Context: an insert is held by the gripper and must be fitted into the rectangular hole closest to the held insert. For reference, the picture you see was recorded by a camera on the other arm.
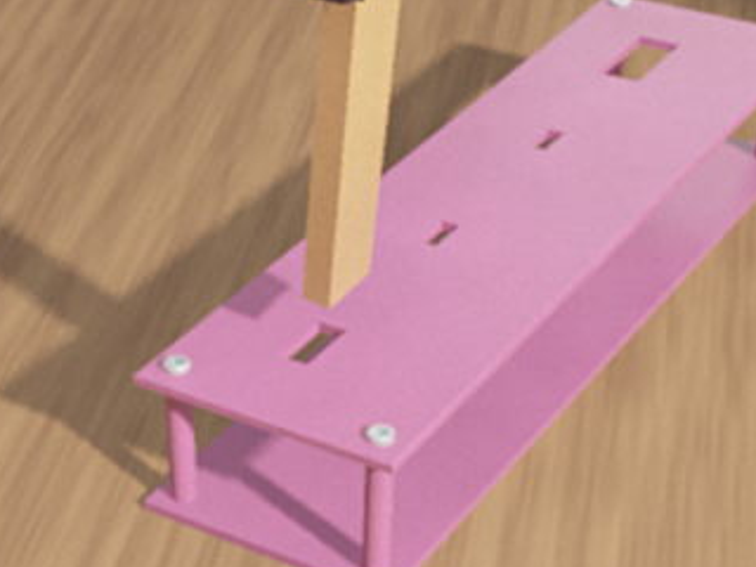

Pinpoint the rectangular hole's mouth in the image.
[313, 343]
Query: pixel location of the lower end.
[335, 284]
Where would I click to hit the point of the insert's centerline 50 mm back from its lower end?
[361, 12]
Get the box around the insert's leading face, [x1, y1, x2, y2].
[301, 260, 369, 309]
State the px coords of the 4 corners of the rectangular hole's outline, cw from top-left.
[279, 356], [319, 321], [346, 330], [307, 365]
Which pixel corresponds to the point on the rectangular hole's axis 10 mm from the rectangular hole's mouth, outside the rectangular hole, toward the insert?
[313, 293]
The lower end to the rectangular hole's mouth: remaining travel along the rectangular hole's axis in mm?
12 mm
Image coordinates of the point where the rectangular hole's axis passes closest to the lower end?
[314, 282]
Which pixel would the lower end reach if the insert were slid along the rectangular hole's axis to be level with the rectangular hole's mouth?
[334, 345]
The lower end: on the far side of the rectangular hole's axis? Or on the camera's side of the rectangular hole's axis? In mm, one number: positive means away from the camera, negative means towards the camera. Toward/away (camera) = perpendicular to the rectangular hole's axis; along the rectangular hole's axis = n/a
-1
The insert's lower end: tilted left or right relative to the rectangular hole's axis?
left
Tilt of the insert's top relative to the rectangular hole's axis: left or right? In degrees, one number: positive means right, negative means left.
4
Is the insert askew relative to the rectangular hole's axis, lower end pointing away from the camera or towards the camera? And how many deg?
away, 6 deg
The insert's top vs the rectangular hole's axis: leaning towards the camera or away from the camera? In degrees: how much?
towards, 6 deg
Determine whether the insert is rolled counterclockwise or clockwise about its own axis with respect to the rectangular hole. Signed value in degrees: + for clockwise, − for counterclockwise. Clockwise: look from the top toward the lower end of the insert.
1
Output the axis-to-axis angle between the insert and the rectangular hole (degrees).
7 deg
